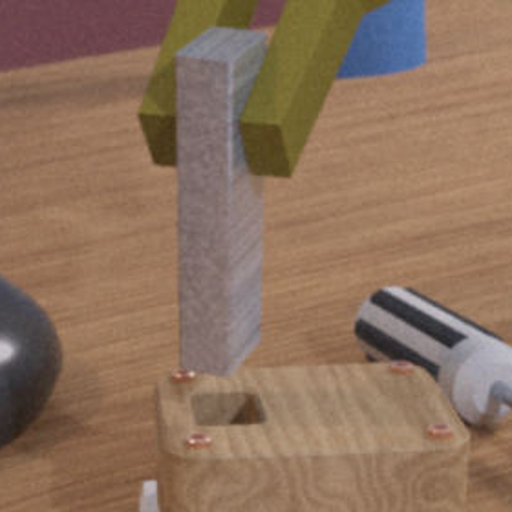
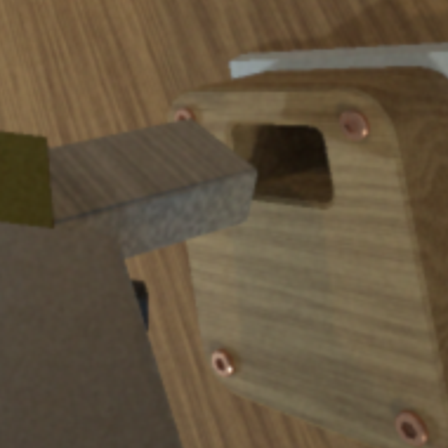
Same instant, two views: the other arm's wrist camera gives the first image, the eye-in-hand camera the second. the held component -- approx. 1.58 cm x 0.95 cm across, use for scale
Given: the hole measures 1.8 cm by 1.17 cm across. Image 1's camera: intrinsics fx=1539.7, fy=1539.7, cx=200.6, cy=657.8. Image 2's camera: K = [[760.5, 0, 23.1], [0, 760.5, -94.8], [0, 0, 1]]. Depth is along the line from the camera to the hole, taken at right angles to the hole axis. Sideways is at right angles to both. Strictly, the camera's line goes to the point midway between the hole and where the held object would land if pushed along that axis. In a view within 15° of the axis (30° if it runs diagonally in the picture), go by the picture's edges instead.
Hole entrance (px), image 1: x=225, y=405
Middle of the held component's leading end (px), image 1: x=220, y=353
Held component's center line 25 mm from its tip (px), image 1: x=221, y=213
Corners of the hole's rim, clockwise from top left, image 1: x=188, y=390, x=251, y=387, x=263, y=422, x=196, y=425
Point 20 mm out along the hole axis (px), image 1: x=224, y=294
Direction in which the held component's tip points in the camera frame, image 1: [0.00, 0.79, 0.62]
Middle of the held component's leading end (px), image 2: x=216, y=167
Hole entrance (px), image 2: x=276, y=162
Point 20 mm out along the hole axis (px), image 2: x=194, y=191
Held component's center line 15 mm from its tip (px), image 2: x=139, y=187
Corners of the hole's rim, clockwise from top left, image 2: x=226, y=123, x=319, y=126, x=333, y=205, x=237, y=193
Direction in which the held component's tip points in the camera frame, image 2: [0.88, -0.03, 0.47]
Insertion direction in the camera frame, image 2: [0.80, -0.01, 0.60]
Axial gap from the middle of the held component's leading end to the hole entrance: 11 mm
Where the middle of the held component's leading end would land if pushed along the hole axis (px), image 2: x=258, y=153
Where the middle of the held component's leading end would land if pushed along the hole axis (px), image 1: x=220, y=412

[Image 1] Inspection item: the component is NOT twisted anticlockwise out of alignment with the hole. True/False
True

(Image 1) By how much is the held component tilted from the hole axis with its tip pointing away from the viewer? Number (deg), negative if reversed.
+9

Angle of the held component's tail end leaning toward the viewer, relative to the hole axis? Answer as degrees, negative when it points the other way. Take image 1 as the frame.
+9

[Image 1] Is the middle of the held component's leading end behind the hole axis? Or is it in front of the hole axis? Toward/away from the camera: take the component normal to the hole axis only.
In front

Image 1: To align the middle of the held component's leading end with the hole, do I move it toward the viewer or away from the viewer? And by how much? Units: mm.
3 mm away

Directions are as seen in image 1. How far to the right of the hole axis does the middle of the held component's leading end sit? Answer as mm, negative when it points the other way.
-1

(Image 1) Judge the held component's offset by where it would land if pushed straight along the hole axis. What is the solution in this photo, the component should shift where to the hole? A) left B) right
B

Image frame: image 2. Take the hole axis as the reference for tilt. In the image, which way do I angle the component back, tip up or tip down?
Tip up
